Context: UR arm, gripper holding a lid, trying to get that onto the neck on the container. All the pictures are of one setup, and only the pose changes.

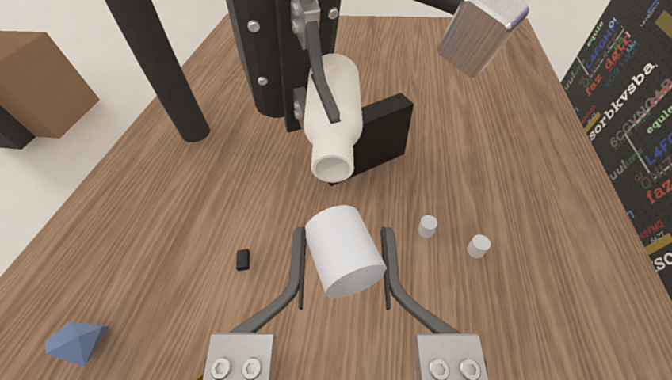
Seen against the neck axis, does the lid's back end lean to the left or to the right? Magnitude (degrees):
right, 21 degrees

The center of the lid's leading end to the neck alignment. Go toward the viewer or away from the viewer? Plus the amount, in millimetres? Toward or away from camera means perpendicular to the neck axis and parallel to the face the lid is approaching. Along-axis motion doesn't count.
toward, 2 mm

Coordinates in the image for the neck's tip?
(332, 169)

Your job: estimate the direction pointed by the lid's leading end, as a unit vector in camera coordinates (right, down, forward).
[-0.35, -0.74, 0.58]

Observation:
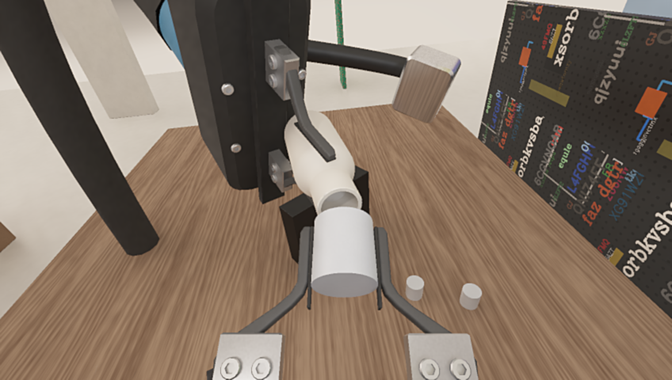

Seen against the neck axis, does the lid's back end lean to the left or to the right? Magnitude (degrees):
left, 18 degrees

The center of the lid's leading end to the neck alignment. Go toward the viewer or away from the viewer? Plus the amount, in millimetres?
toward, 3 mm

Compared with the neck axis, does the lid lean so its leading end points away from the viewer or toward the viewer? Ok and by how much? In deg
toward, 13 degrees

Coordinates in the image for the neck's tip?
(339, 207)

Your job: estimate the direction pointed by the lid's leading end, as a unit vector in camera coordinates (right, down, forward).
[0.00, -0.78, 0.62]
